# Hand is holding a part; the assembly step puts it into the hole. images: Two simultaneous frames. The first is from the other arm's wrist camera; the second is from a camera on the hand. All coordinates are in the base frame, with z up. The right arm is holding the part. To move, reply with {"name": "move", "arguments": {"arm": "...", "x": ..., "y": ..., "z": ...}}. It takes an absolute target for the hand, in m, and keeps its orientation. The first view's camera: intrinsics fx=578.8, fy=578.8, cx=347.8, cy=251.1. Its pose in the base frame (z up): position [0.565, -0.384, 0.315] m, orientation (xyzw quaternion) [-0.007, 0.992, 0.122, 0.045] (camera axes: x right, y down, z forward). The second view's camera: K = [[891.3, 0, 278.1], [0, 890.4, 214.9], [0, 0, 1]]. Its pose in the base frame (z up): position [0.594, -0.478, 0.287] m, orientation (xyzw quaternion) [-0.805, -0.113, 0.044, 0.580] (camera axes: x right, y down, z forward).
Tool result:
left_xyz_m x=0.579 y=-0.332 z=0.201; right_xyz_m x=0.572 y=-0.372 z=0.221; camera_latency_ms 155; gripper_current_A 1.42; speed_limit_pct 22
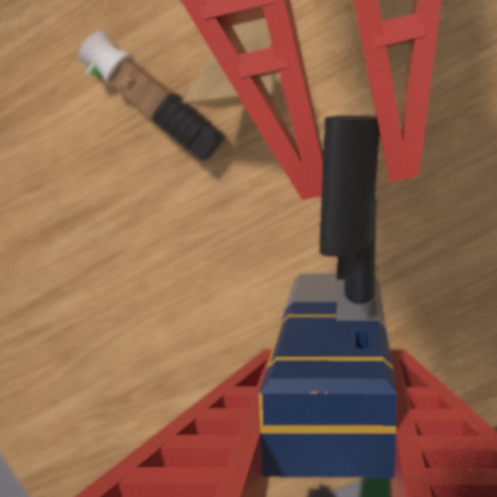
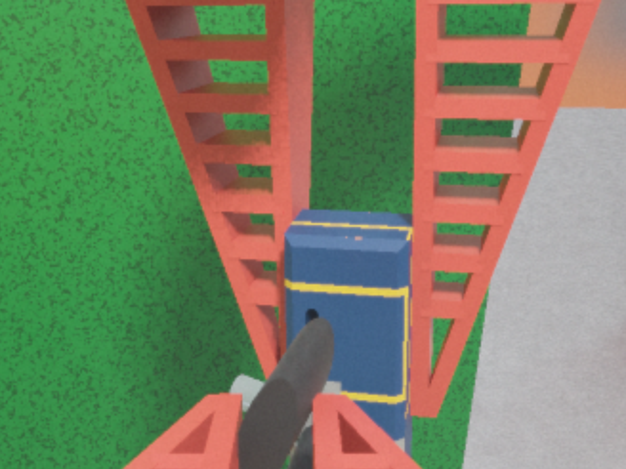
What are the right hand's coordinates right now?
x=0.572 y=-0.372 z=0.221

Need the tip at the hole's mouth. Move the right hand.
{"name": "move", "arguments": {"arm": "right", "x": 0.569, "y": -0.360, "z": 0.219}}

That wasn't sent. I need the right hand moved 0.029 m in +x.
{"name": "move", "arguments": {"arm": "right", "x": 0.601, "y": -0.372, "z": 0.221}}
